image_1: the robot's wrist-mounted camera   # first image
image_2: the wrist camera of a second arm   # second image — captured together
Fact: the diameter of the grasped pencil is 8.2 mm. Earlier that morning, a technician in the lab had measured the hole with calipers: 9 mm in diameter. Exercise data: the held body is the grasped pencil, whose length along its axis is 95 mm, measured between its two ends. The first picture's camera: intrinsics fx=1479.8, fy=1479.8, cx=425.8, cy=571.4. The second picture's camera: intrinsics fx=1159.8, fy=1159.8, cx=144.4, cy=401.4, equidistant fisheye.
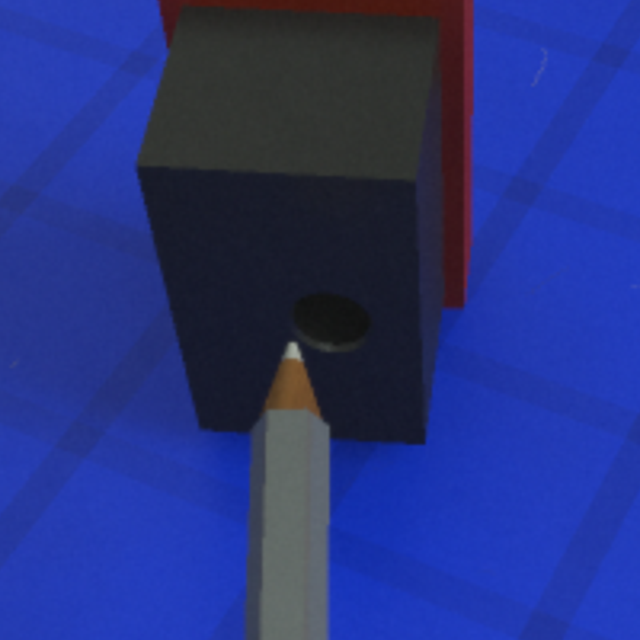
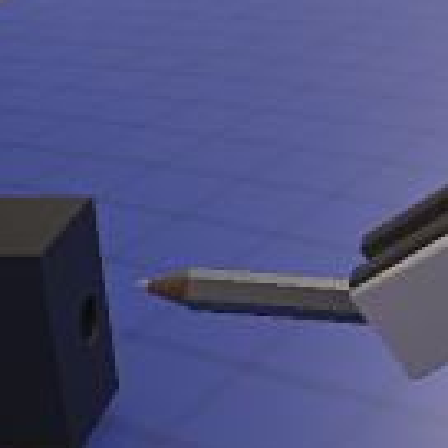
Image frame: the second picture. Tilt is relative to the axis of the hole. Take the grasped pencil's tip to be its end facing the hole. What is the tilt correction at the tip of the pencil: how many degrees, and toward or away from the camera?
9° away from the camera
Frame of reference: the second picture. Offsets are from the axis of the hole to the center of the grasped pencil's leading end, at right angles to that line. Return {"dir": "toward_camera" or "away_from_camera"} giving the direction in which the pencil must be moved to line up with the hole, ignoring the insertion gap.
{"dir": "away_from_camera"}
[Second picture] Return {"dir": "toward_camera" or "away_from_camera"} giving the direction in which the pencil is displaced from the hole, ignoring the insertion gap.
{"dir": "toward_camera"}
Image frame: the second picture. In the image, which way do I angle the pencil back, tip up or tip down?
Tip down
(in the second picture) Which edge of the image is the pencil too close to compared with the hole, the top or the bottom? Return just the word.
top
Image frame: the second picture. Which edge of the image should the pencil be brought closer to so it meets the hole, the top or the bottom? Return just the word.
bottom
